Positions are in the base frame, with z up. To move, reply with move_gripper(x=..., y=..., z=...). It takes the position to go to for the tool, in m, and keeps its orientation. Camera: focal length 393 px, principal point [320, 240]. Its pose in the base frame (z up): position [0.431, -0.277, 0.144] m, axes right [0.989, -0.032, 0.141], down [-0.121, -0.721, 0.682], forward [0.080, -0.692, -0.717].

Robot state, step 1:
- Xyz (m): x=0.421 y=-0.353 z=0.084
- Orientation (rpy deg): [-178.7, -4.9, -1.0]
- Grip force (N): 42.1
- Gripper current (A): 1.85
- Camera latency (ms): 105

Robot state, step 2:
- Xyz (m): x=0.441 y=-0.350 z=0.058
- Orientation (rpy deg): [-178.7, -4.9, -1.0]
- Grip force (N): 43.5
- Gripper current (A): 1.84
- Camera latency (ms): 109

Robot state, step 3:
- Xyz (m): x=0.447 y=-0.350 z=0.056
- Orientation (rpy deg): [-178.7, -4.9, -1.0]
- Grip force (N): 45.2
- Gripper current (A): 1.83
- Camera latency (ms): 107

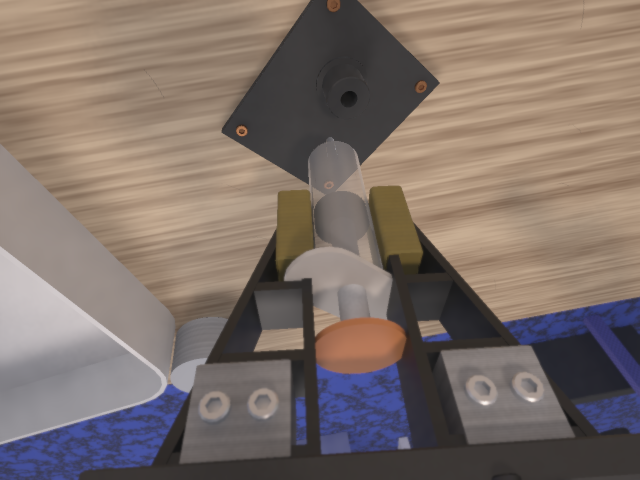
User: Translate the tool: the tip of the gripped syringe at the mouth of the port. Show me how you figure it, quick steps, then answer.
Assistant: Now at x=0.447 y=-0.350 z=0.056
Move by x=0.007 y=0.013 z=-0.003
x: 0.447 + 0.007 = 0.454
y: -0.350 + 0.013 = -0.337
z: 0.056 - 0.003 = 0.053
Answer: move_gripper(x=0.454, y=-0.337, z=0.053)
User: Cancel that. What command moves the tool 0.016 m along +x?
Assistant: move_gripper(x=0.463, y=-0.350, z=0.056)
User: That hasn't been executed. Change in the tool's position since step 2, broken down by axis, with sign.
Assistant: x=0.006 y=0.000 z=-0.002
